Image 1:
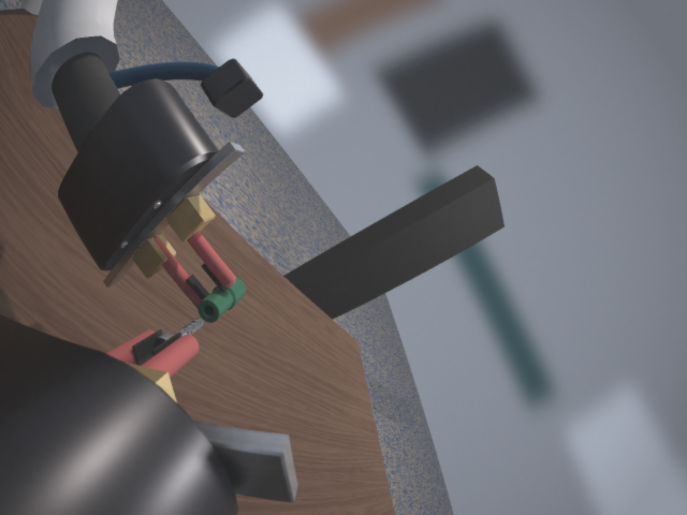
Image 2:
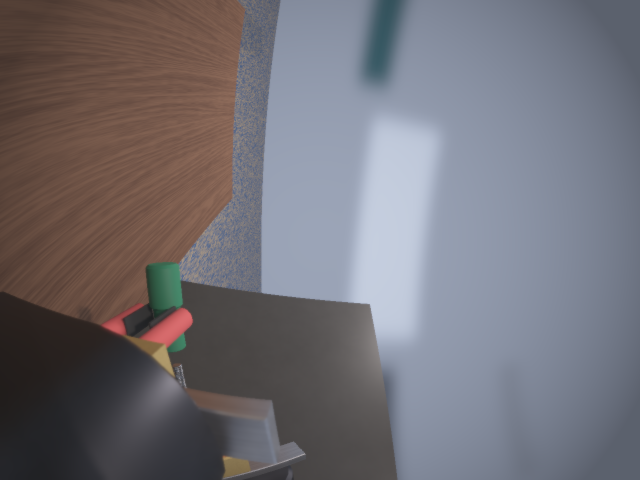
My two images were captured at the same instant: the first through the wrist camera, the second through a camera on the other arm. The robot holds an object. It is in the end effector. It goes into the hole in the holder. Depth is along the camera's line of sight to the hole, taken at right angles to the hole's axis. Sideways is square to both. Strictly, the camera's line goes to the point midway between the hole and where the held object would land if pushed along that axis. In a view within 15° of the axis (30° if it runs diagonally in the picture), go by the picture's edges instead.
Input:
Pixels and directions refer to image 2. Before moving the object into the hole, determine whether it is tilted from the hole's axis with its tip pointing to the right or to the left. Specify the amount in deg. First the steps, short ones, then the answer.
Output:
Tip at (176, 364)
10 mm back along its center line: (180, 382)
If it were straight, that would be at (180, 381)
The difference has a component of 0.5 px to the left
At about 1.82 px/mm, that's 0.5 / 1.82 = 0.3 mm
Its rear end leans asin(0.3 / 10) = 2° that way, so its tip points to the right
Final answer: 2° right
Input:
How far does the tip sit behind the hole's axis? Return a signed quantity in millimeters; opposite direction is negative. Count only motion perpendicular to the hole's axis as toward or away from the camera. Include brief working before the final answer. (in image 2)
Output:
Image 2: tip at (176, 364), hole at (172, 346)
Image 1: tip at (199, 322), hole at (208, 311)
Let g be the gap along the axis, d the offset away from image 2's camera, and s the offset to the right in image 2
s ≈ 0.1 mm
In image 2 it looks 9.5 mm out along the axis: 0.92 g - 0.4 d = 9.5
In image 1 it looks 7.1 mm out along the axis: 0.59 g + 0.52 d - 0.62 s = 7.1
Solving: g = 10.9 mm, d = 1.4 mm
Final answer: 1.4
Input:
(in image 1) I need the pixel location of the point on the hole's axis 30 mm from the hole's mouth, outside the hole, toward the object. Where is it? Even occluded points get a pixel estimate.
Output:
(180, 336)
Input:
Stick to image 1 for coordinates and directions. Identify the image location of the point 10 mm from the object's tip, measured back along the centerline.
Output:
(189, 329)
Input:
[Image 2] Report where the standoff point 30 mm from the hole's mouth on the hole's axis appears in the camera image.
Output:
(184, 396)
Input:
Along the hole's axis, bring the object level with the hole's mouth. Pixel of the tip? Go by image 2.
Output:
(172, 345)
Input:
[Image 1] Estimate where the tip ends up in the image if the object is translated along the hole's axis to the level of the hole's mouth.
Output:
(208, 313)
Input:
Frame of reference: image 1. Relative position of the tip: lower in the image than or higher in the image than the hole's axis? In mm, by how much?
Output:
1.1 mm lower
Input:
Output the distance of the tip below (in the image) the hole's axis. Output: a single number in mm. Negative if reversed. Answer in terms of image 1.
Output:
1.1
